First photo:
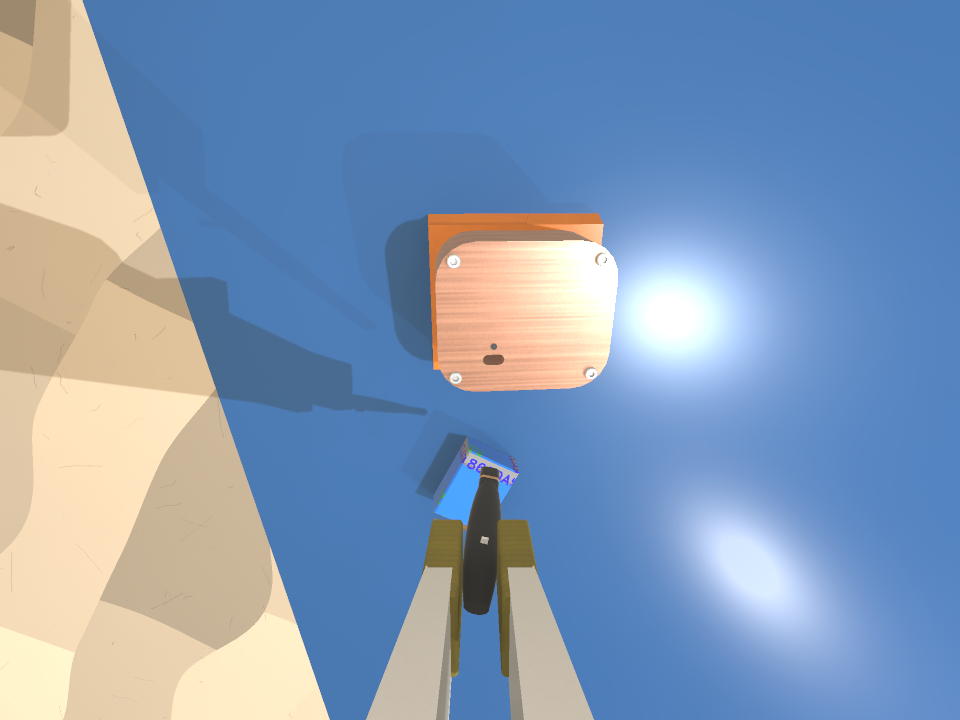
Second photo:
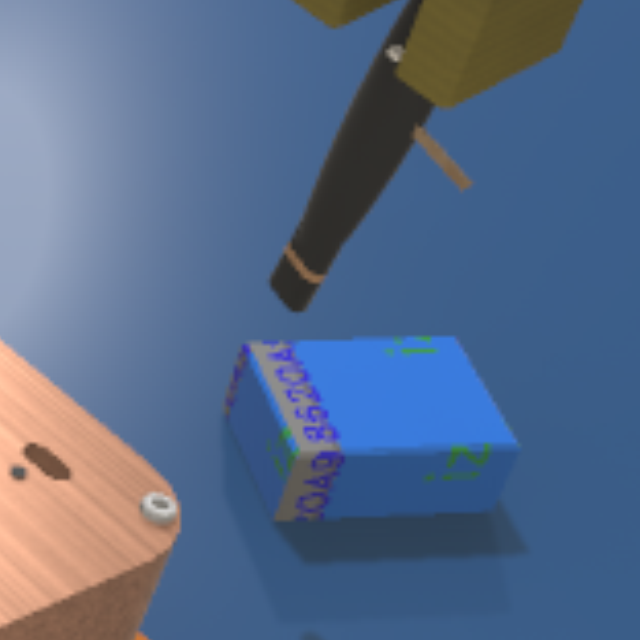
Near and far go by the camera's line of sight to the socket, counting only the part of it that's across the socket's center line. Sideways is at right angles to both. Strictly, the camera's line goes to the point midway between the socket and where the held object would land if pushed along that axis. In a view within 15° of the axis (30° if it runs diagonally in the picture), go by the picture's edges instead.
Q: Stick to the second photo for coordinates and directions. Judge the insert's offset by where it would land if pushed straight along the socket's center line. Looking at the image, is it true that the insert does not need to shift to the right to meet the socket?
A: Yes
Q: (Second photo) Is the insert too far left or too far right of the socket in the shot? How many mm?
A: Right, 18.4 mm
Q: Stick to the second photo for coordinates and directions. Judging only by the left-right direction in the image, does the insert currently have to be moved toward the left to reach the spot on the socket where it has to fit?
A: Yes
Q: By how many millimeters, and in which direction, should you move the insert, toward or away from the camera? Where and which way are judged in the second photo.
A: 24.7 mm toward the camera
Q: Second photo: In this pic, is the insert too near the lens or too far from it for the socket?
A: Too far
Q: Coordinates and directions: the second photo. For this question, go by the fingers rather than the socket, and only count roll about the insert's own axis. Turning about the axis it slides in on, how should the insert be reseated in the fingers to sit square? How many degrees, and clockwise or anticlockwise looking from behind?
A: 11 degrees anticlockwise
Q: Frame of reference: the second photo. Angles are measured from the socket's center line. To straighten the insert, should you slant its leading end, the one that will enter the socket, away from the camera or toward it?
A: toward
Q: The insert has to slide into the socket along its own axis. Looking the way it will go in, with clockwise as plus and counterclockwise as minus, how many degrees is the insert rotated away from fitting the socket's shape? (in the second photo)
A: +11°
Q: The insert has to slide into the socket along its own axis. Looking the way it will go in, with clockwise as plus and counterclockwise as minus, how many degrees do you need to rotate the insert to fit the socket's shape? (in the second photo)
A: -11°
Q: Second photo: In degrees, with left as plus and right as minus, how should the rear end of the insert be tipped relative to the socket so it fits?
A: +4°
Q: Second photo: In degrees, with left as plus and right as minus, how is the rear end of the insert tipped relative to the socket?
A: -4°
